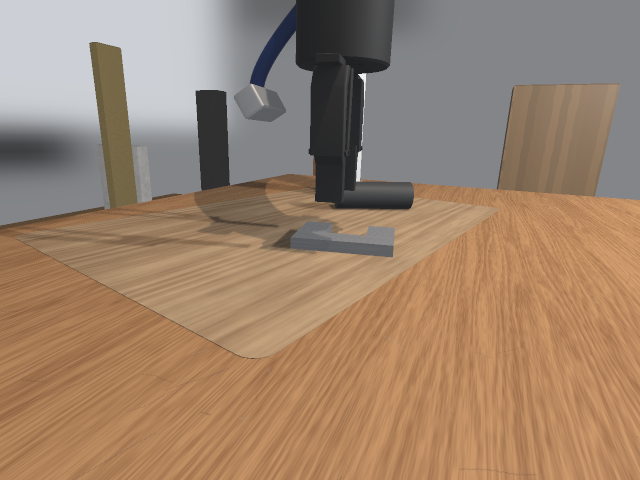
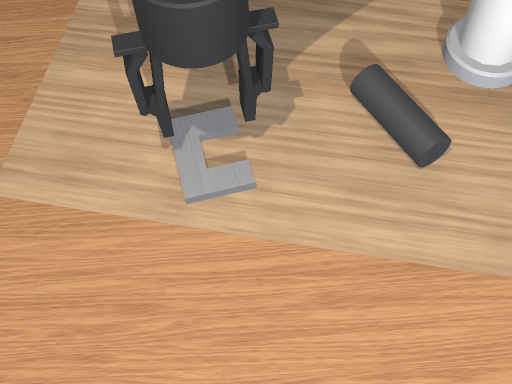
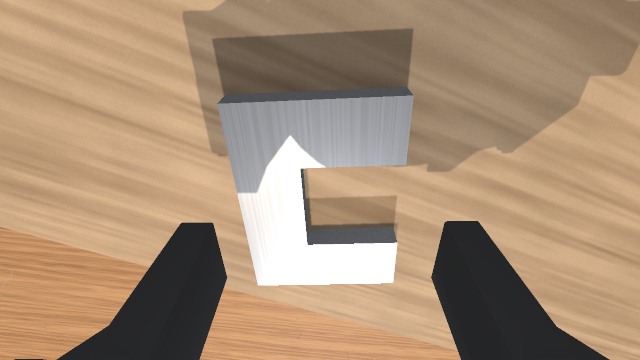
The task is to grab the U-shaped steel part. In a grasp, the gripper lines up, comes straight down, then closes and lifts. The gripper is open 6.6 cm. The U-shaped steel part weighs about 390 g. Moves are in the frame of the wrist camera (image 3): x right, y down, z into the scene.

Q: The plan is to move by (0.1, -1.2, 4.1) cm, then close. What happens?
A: A finger hits the U-shaped steel part on the way in.

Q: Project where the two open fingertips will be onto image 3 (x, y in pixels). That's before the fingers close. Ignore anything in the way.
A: (253, 202) and (404, 201)

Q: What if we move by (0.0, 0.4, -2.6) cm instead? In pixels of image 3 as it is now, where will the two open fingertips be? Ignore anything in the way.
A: (184, 299) and (481, 299)

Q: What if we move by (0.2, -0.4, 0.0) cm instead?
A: (227, 239) and (443, 238)

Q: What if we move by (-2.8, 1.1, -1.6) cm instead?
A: (93, 308) and (351, 308)

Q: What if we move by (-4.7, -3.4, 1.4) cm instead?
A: (100, 147) and (286, 145)

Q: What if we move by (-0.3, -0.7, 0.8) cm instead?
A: (220, 225) and (419, 224)

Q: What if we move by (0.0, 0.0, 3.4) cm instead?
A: (246, 233) and (406, 233)

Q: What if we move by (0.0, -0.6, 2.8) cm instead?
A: (243, 220) and (410, 220)
